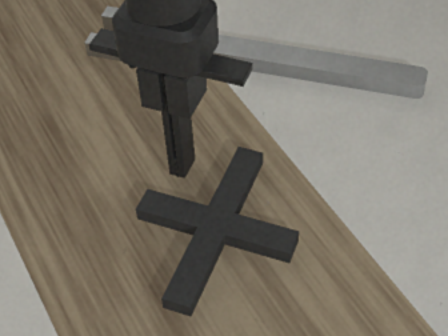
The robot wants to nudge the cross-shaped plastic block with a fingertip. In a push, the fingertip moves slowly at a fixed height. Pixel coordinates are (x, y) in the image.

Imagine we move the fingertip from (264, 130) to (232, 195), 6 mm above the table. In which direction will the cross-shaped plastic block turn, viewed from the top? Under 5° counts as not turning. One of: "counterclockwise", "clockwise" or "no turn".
no turn
